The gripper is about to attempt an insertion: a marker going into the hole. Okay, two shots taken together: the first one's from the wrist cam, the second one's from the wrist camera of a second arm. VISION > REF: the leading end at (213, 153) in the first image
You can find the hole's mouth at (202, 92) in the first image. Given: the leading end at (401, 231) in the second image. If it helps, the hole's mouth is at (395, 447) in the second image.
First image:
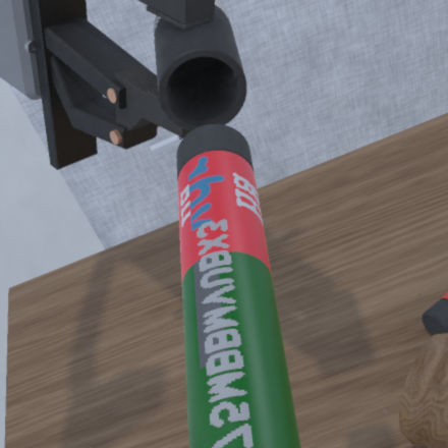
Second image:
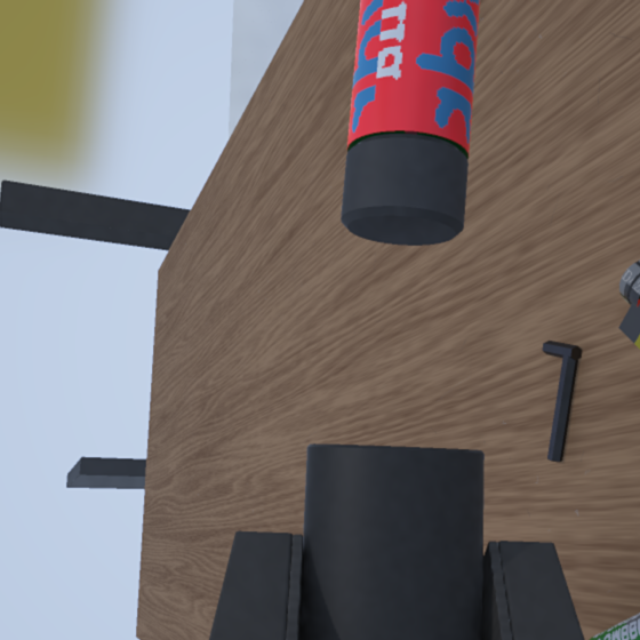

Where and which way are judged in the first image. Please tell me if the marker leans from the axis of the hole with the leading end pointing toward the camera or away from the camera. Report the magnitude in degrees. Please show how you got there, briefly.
If it were straight, the marker would be seen about 32° from end-on
It's seen about 35° from end-on
Its rear end leans 35 - 32 = 3° away from the camera, so its leading end points toward the camera
So: 3° toward
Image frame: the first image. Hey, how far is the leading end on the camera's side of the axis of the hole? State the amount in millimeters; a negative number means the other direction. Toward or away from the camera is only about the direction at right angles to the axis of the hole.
0.0
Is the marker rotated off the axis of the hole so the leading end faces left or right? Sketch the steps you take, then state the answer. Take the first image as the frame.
Leading end at (213, 153)
50 mm back along its center line: (230, 312)
If it were straight, that would be at (239, 303)
The difference has a component of 10.4 px left
At about 5.48 px/mm, that's 10.4 / 5.48 = 1.9 mm
Its rear end leans asin(1.9 / 50) = 2° that way, so its leading end points right
So: Right
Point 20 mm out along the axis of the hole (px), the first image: (209, 131)
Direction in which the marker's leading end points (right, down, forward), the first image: [-0.05, -0.73, 0.68]
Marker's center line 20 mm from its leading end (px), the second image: (412, 96)
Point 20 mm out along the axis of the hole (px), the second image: (399, 302)
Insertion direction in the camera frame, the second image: [-0.04, 0.99, -0.14]
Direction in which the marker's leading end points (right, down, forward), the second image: [-0.09, 0.99, -0.12]
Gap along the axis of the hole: 30.1 mm
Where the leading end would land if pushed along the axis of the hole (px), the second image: (395, 447)
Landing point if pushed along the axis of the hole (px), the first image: (202, 92)
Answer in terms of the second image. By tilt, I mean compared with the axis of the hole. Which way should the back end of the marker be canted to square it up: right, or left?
It should be canted left.
